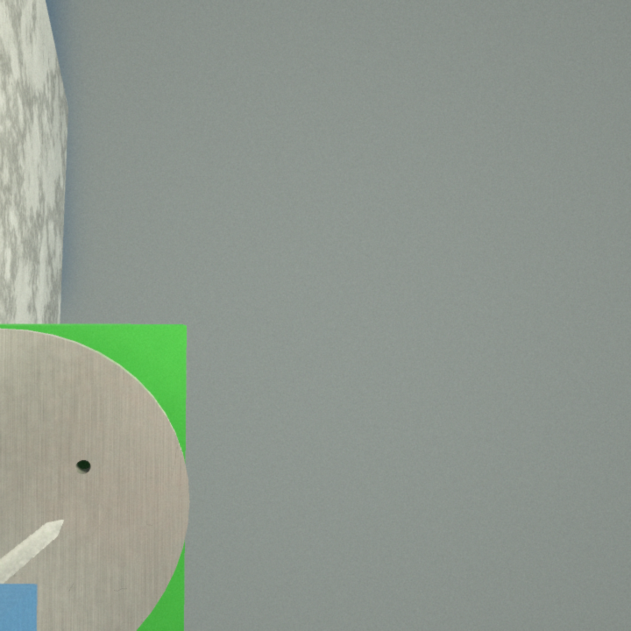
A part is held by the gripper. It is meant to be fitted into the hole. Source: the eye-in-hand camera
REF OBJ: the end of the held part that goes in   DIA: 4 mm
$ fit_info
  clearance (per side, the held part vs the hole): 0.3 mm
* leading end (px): [62, 520]
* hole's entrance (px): [83, 467]
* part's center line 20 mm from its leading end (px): [16, 558]
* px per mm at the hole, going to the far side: 3.2
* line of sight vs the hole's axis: 16°
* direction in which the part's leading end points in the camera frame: [0.00, -0.01, 1.00]
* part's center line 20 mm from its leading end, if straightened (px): [49, 556]
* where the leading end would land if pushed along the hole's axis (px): [83, 465]

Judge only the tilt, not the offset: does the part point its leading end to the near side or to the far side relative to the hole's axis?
near side

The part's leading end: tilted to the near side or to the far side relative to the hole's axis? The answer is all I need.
near side

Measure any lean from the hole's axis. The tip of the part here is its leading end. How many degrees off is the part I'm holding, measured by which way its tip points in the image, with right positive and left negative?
17°

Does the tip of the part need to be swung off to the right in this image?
No.

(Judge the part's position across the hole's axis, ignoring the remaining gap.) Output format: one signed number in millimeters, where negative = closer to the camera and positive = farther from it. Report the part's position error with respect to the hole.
-0.6

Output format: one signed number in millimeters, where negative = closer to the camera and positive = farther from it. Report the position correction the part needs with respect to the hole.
0.6
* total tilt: 18°
